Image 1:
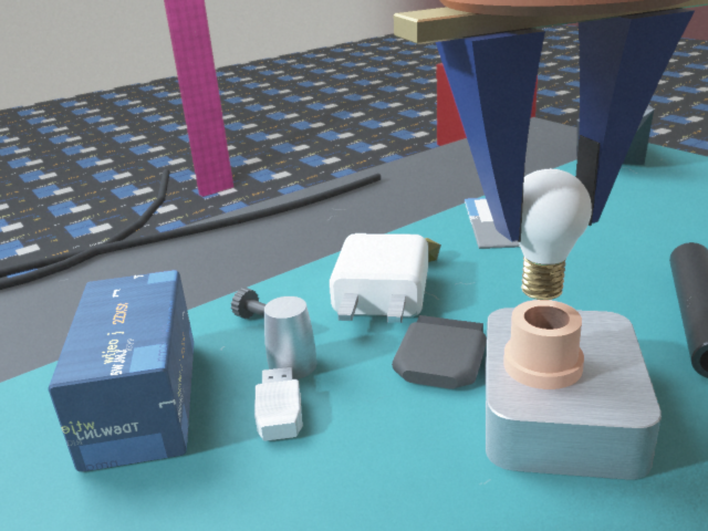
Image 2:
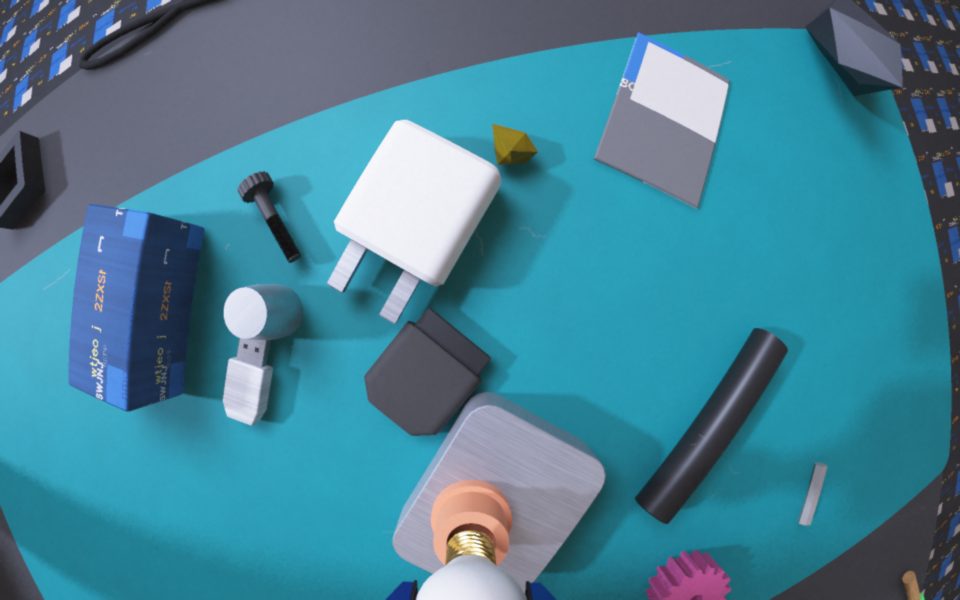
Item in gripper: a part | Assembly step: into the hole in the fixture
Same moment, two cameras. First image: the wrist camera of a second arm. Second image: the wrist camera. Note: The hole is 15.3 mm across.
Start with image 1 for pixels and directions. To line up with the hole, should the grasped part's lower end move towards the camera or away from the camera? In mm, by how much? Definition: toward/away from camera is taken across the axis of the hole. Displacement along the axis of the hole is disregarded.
Towards, 2.7 mm
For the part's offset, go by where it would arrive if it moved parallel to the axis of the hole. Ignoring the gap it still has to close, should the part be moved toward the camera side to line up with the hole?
Yes
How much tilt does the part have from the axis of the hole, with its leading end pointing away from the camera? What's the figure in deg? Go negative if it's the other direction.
0
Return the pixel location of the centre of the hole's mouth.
(546, 317)
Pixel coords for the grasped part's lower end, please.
(542, 290)
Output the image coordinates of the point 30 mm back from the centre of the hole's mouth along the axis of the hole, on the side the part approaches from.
(552, 238)
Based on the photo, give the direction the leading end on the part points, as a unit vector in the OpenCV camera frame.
[0.05, 0.88, 0.46]
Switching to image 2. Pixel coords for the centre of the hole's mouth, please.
(471, 544)
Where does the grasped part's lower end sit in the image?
(470, 549)
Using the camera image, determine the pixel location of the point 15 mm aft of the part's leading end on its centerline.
(471, 578)
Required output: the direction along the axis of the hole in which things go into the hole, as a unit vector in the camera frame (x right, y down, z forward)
[-0.01, 0.00, 1.00]
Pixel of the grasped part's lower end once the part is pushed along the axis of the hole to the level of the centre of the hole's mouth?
(470, 534)
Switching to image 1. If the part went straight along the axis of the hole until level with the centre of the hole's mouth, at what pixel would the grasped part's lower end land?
(540, 312)
